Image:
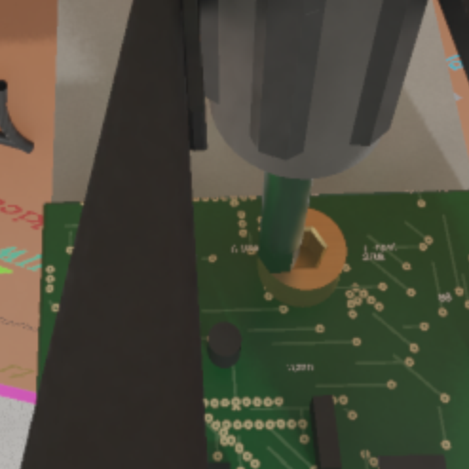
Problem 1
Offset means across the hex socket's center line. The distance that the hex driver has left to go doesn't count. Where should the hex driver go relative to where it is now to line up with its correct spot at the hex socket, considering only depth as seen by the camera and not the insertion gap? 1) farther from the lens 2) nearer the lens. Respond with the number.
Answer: 1
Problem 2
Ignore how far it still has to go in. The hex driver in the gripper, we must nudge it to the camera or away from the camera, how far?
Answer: Away from the camera, 4 mm.
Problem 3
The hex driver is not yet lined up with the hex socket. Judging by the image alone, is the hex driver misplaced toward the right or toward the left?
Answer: Toward the left
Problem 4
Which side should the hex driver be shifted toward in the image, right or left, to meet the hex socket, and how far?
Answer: Right, 4 mm
